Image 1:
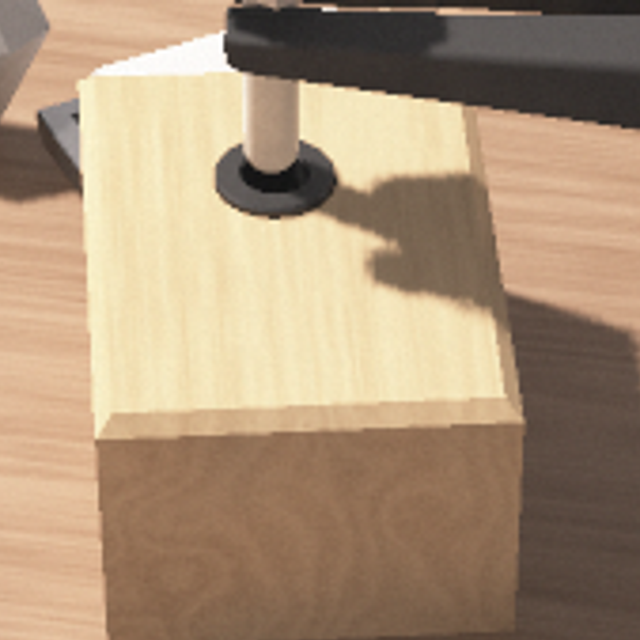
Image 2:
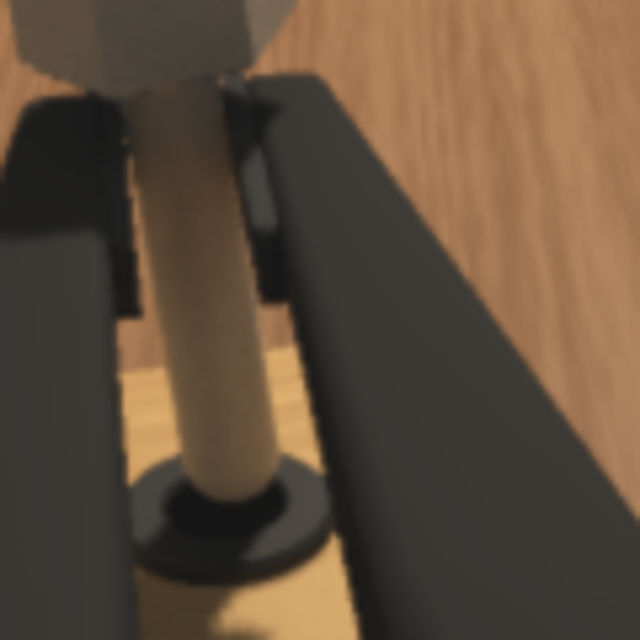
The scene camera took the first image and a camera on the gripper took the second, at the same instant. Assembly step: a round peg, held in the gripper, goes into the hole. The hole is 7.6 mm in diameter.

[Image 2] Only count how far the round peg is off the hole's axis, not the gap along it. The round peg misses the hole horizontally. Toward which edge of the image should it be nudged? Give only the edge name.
left
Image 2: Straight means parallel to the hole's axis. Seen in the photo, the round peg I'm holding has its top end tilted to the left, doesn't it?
Yes
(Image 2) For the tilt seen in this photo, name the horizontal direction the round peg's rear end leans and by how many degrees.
Left, 4.1°
